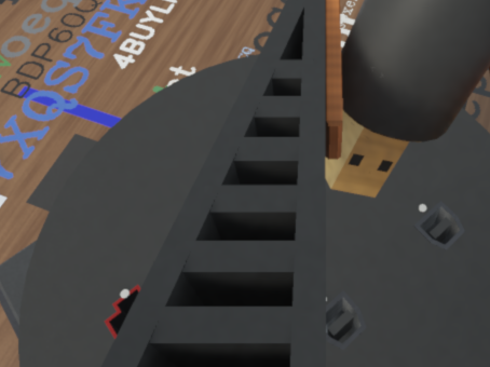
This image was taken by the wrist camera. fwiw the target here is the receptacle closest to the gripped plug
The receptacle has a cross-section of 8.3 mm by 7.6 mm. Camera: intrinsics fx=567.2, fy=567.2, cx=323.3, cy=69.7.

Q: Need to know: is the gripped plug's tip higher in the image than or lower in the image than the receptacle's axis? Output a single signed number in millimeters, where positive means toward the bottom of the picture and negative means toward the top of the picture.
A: 0.4

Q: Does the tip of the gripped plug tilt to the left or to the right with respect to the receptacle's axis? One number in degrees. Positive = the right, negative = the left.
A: -19

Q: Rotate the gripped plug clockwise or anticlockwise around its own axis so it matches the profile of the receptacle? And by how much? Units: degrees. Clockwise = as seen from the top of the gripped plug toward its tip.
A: anticlockwise, 41°

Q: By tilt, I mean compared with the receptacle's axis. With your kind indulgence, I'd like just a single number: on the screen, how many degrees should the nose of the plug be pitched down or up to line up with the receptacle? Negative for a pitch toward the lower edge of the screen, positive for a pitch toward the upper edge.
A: +15°
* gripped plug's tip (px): (349, 171)
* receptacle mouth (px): (340, 321)
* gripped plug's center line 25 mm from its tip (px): (441, 6)
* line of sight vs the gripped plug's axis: 47°
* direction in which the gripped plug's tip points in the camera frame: [-0.33, 0.75, 0.57]
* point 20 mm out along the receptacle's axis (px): (342, 298)

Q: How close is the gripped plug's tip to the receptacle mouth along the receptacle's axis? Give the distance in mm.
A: Can't tell exactly when looking along the axis: roughly 68 to 83 mm. A side view would help.
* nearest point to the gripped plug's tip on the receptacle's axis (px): (354, 168)
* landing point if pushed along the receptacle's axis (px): (338, 323)
